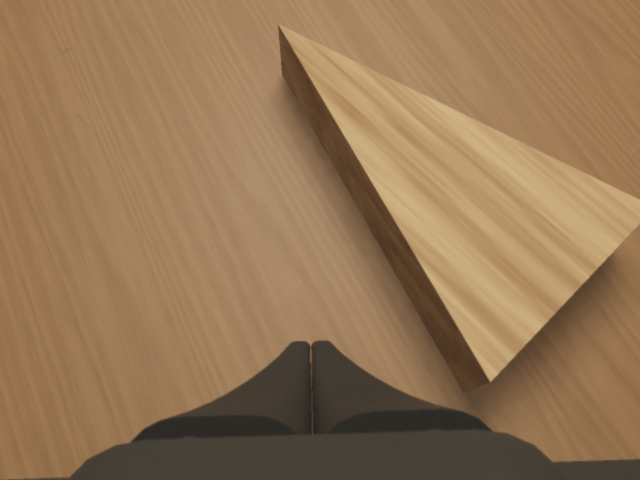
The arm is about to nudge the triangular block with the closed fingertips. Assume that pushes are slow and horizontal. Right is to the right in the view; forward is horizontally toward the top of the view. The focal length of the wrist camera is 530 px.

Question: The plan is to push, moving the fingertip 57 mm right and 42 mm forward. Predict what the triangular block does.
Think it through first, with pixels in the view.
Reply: The push goes from (310, 350) to (517, 200).
In the view, it goes mostly right.
The center of mass is at (452, 207).
The push's line passes below the center of mass.
Pushing right, below the center of mass, turns it counterclockwise.
Answer: It slides, and turns counterclockwise by about 45° (seen from above).

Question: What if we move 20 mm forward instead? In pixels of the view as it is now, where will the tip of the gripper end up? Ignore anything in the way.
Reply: (311, 275)

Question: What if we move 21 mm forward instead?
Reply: (311, 271)

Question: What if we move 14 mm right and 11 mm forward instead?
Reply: (364, 307)
